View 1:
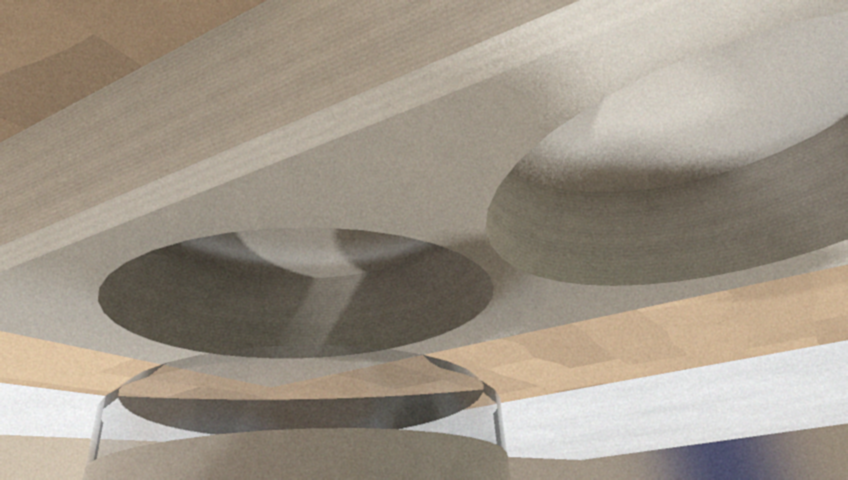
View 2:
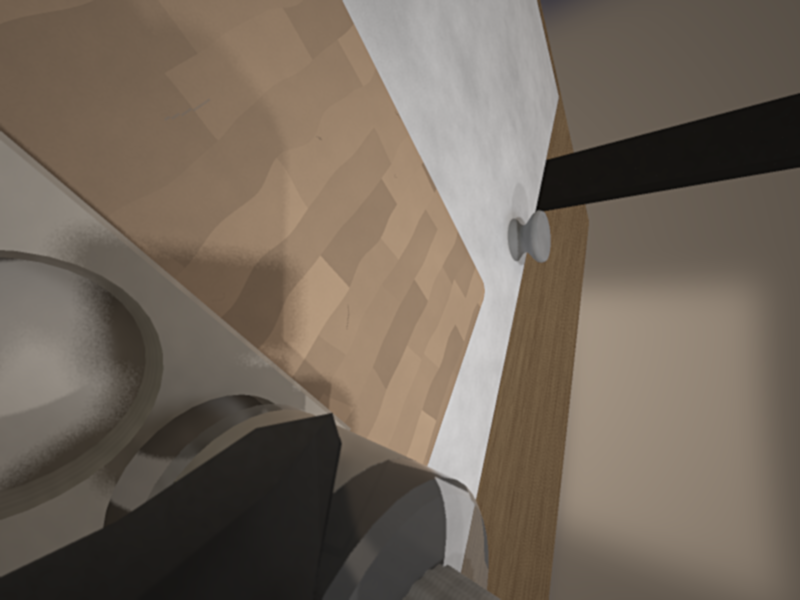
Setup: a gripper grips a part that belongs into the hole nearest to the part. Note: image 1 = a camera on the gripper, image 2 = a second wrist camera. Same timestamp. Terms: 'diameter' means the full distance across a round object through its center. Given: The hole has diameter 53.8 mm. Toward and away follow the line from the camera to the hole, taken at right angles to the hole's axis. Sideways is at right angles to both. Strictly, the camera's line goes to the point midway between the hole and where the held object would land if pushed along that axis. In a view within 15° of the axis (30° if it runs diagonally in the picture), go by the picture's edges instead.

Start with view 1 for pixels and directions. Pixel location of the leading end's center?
(310, 403)

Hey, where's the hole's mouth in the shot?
(307, 310)

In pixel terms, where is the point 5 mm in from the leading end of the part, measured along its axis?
(309, 440)

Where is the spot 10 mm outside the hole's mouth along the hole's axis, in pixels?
(307, 379)

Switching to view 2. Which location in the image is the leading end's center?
(249, 497)

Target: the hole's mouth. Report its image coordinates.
(222, 487)

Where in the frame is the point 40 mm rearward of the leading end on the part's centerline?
(339, 584)

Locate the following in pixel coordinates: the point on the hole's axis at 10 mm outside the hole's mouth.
(238, 499)

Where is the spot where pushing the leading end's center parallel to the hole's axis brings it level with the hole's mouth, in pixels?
(228, 482)

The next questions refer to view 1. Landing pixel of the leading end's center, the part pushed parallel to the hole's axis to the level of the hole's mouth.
(309, 314)

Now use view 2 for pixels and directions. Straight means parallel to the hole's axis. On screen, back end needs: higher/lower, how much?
Higher, 4°

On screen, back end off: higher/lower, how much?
Lower, 4°

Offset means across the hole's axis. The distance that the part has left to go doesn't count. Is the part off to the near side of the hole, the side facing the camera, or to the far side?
far

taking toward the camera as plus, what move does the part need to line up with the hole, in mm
+0.7 mm

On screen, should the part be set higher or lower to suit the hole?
lower

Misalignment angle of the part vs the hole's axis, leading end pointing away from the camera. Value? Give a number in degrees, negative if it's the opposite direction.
0
